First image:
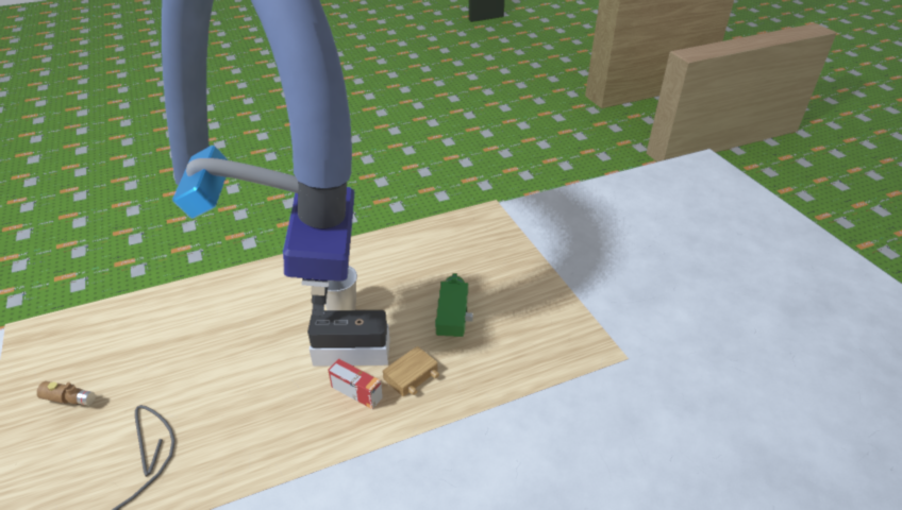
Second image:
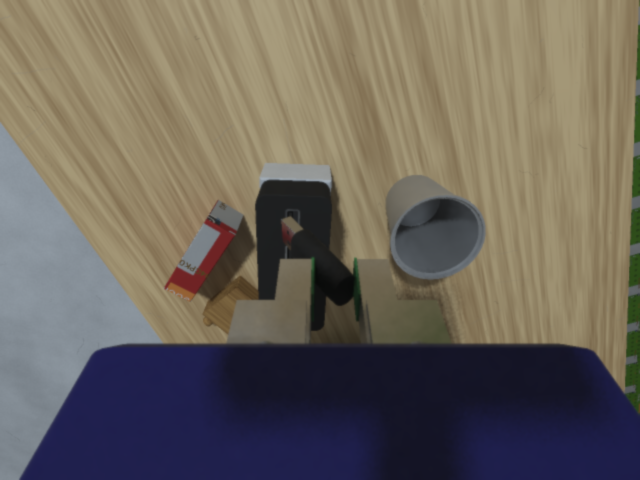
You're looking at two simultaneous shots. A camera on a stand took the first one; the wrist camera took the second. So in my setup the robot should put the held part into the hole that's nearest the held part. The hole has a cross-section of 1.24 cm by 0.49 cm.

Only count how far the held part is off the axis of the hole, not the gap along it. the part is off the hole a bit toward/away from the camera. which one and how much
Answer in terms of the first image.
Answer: toward, 1 mm

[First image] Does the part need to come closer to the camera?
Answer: No.

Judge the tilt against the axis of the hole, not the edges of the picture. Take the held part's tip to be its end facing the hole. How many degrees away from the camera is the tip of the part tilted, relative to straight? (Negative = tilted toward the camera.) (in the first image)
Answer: -29°

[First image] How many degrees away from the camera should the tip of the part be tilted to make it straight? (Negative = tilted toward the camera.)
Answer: 29°

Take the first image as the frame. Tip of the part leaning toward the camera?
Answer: Yes

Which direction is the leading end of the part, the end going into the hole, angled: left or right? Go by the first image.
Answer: left

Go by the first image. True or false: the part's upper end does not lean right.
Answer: false

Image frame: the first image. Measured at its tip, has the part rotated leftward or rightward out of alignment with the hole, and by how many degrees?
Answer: Leftward, 16°

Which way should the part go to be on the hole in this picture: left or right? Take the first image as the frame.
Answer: right

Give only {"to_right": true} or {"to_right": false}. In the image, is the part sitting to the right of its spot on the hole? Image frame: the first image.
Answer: {"to_right": false}

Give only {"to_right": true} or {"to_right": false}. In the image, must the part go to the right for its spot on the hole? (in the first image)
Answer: {"to_right": true}
